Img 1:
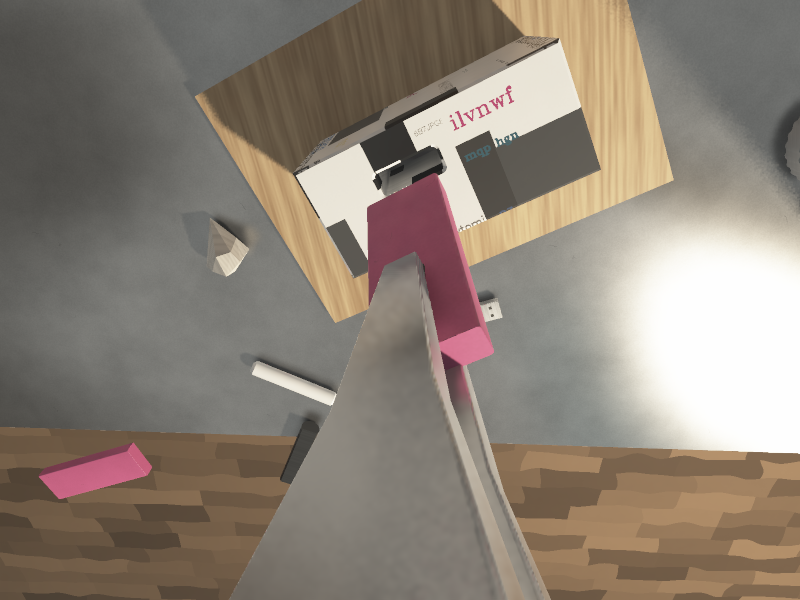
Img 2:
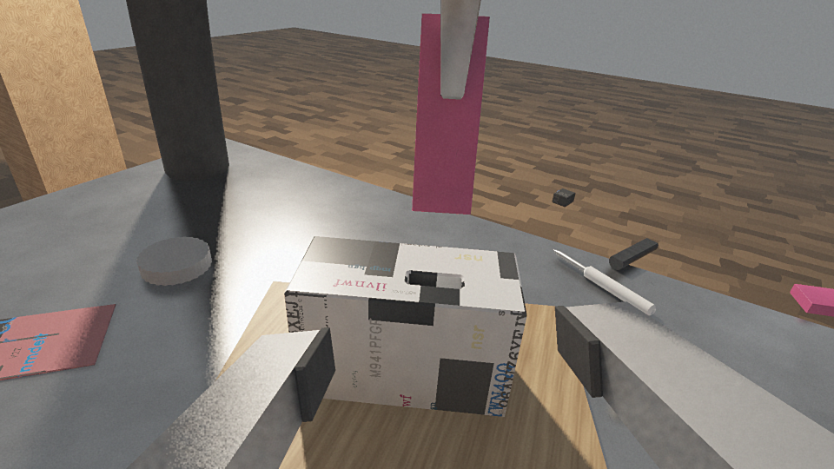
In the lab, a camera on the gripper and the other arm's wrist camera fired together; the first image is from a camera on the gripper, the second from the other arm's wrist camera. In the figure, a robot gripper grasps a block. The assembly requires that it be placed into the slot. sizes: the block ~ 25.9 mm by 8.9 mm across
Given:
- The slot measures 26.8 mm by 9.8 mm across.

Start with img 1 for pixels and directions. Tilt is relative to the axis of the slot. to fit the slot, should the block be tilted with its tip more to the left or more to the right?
right
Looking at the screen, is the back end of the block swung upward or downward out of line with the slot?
downward
